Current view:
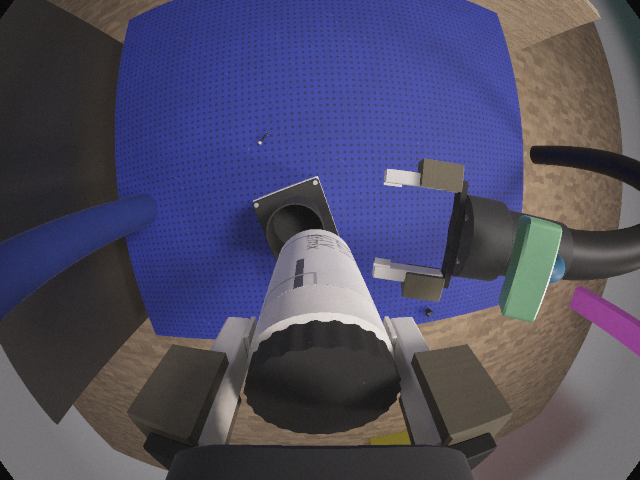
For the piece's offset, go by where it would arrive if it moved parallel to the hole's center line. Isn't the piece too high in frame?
No
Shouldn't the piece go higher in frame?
Yes
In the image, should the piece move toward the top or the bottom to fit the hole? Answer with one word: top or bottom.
top
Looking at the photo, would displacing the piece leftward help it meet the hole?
Yes
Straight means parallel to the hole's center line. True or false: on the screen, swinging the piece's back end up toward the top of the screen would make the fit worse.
False
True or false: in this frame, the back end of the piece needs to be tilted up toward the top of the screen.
True
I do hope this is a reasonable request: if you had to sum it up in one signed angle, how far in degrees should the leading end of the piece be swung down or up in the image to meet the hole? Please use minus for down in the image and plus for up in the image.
-2.4°
